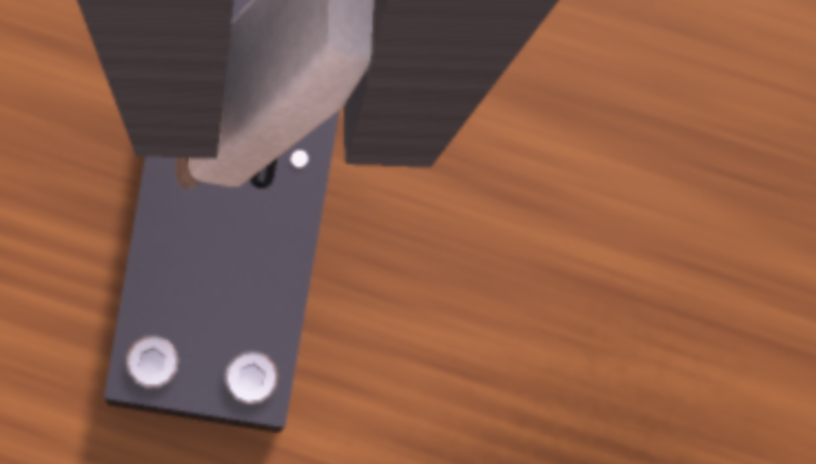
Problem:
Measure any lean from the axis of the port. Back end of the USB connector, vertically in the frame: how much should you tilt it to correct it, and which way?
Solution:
4°, down

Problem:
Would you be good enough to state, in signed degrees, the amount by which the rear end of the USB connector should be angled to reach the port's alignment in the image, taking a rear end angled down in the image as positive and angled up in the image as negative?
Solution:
+4°

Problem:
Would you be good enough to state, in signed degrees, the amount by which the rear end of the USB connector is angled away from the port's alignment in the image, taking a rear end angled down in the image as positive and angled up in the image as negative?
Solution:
-4°

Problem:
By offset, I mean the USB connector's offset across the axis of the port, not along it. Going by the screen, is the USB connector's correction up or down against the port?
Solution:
The correction is up on the screen.

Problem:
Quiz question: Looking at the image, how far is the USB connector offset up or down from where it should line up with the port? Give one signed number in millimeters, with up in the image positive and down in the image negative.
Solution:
-11 mm

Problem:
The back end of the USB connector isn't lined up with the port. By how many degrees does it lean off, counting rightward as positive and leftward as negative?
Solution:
+22°

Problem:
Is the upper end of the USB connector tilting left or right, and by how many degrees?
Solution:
Right, 22 degrees

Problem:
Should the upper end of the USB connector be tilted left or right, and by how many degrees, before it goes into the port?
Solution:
Left, 22 degrees

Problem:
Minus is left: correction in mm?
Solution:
11 mm

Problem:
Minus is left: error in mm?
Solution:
-11 mm

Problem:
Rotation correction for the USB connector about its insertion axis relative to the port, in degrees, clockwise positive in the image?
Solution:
+6

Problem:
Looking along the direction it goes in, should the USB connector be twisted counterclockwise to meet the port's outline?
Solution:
No.
